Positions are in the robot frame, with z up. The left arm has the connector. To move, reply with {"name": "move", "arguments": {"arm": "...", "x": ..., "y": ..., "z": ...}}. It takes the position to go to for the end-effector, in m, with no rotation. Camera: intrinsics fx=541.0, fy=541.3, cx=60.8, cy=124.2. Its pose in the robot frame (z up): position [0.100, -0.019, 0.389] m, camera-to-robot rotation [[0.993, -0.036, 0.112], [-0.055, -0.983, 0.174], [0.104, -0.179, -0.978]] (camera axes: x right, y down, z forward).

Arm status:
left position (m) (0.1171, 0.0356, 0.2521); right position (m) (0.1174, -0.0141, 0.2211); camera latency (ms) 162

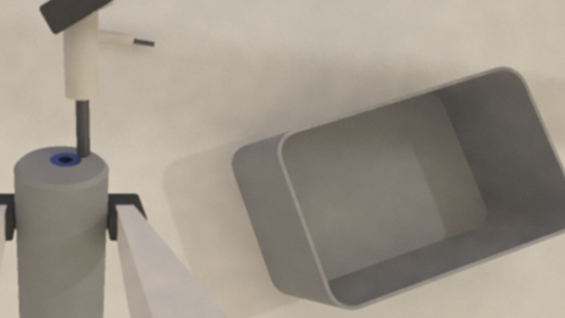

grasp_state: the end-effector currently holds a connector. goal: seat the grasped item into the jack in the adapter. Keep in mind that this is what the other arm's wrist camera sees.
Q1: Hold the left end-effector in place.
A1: {"name": "move", "arguments": {"arm": "left", "x": 0.1171, "y": 0.0356, "z": 0.2521}}
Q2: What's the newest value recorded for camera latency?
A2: 162 ms
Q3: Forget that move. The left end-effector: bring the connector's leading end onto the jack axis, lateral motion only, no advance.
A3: {"name": "move", "arguments": {"arm": "left", "x": 0.1118, "y": 0.0348, "z": 0.2532}}
